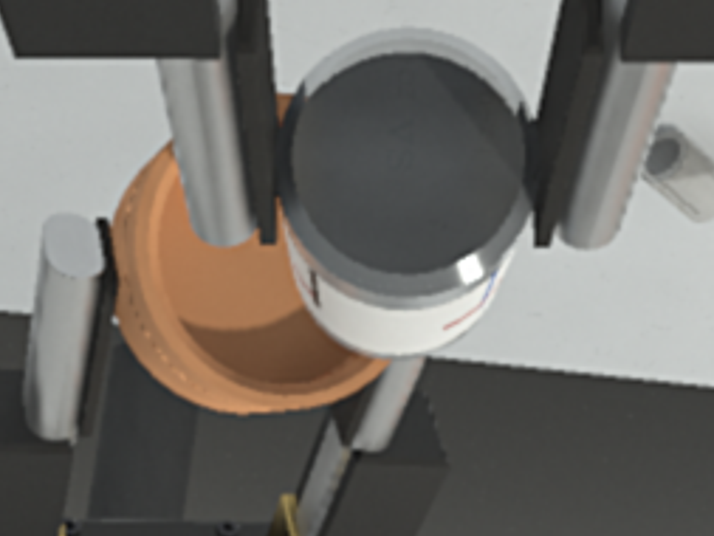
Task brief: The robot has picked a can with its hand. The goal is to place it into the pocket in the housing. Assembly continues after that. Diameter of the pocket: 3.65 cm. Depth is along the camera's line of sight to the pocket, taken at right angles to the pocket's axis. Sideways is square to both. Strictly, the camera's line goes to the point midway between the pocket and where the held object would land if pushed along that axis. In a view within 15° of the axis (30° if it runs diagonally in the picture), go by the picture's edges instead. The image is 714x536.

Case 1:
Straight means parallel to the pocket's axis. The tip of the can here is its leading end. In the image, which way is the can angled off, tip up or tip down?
Tip down
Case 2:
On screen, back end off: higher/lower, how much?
Higher, 13°
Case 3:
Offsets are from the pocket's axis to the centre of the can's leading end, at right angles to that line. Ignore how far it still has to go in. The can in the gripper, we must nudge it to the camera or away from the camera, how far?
To the camera, 12.2 mm.
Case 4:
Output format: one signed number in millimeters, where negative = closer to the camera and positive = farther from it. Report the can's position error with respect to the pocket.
12.2
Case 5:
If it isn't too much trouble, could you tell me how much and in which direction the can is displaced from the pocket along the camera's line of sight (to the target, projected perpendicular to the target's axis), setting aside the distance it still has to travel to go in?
12.2 mm away from the camera
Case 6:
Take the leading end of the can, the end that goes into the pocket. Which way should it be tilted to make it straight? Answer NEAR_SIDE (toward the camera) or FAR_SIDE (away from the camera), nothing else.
NEAR_SIDE
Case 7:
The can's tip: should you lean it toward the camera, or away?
toward
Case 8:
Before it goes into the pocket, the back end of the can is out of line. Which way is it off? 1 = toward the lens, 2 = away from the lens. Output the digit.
1
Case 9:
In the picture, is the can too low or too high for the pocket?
It's too low in the picture.
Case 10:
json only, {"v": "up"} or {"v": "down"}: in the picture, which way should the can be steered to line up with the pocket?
{"v": "up"}
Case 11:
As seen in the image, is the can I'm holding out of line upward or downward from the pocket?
downward
